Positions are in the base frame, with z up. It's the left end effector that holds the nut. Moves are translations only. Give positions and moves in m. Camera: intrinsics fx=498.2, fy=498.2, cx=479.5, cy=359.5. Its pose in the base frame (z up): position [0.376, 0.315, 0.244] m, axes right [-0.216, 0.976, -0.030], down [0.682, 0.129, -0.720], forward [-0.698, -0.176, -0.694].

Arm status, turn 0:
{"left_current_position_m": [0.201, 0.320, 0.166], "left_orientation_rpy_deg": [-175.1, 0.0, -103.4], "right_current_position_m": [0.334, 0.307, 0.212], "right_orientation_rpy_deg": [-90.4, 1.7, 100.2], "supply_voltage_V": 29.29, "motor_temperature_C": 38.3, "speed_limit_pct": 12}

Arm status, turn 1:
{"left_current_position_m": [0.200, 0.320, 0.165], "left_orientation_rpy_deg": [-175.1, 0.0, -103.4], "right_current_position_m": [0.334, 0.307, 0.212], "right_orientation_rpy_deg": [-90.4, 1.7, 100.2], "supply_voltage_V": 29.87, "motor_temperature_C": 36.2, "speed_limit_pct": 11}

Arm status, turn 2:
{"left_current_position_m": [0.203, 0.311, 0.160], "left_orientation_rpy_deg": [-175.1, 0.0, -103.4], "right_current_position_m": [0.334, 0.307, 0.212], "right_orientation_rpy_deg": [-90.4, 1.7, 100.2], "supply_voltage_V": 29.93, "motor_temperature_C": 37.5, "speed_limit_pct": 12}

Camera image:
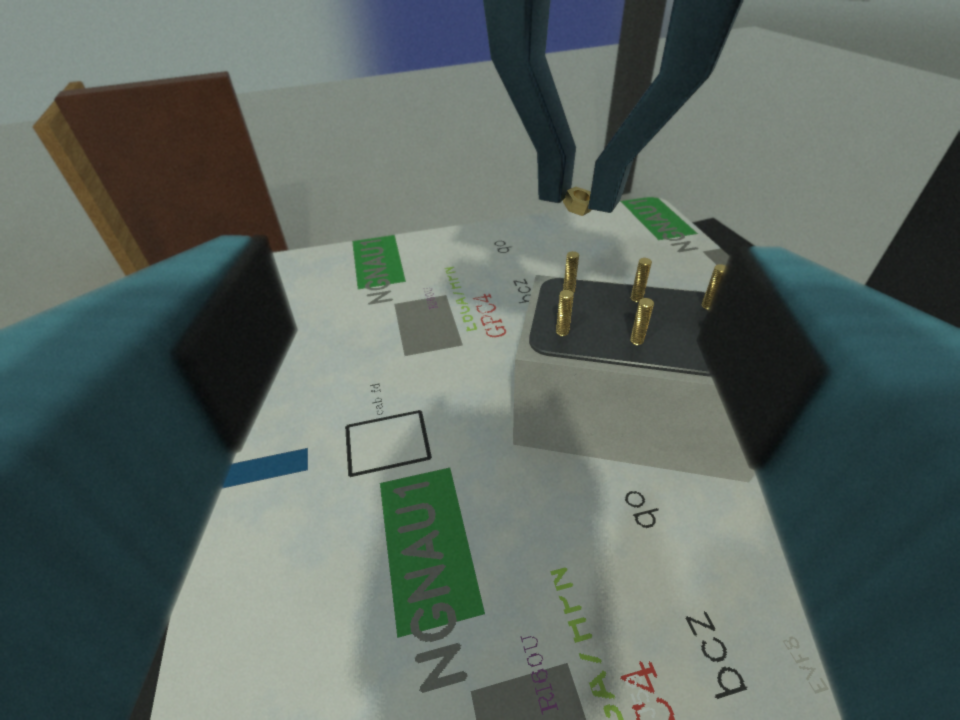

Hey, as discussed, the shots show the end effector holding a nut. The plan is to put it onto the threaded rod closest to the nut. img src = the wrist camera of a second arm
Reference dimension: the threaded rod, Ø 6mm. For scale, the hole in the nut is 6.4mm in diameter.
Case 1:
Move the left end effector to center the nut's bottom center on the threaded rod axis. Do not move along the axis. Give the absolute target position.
[0.203, 0.311, 0.160]
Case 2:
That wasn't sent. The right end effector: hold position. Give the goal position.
[0.334, 0.307, 0.212]
